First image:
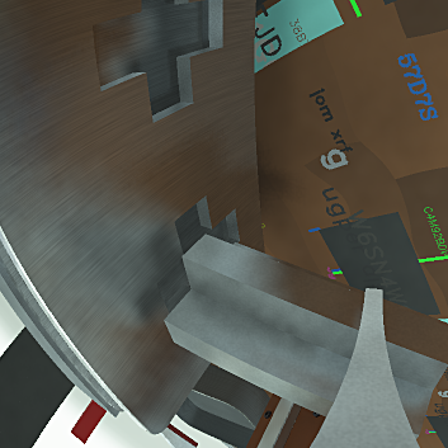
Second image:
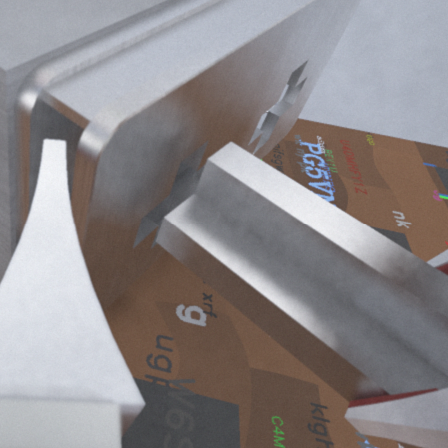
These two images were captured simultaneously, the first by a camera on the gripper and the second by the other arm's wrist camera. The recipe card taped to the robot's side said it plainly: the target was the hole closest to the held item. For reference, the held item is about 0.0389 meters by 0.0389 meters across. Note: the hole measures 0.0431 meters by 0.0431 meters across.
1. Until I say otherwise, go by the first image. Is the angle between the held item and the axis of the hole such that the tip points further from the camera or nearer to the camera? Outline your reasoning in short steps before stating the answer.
If it were straight, the held item would be seen about 56° from end-on
It's seen about 58° from end-on
Its rear end leans 58 - 56 = 2° further from the camera, so its tip points nearer to the camera
Answer: nearer

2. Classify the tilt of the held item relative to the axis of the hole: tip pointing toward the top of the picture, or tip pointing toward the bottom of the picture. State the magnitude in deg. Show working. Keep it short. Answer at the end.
Tip at [204, 289]
50 mm back along its center line: [340, 348]
If it were straight, that would be at [341, 343]
The difference has a component of 5.3 px toward the bottom of the picture
At about 3.41 px/mm, that's 5.3 / 3.41 = 1.6 mm
Its rear end leans asin(1.6 / 50) = 2° that way, so its tip points toward the top of the picture
Answer: 2° up

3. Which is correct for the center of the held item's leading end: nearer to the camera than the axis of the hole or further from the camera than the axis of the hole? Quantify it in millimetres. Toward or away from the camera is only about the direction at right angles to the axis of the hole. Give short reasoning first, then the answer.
The first image: tip at [204, 289], hole at [202, 259]
The second image: tip at [200, 196], hole at [177, 198]
Let g be the gap along the axis, d the offset away from the first image's camera, and s the offset downward in the first image
s ≈ 9.3 mm
In the first image it looks 4.0 mm out along the axis: 0.81 g + 0.59 d - 0.03 s = 4.0
In the second image it looks -4.3 mm across the axis (down is positive): 0.99 d - 0.11 s = -4.3
Solving: g = 7.7 mm, d = -3.3 mm
Answer: 3.3 mm nearer
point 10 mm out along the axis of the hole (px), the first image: [224, 267]
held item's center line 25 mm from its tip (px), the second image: [274, 250]
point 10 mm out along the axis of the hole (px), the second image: [203, 216]
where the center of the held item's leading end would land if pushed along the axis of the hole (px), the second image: [179, 183]
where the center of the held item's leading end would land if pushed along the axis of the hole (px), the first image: [188, 282]
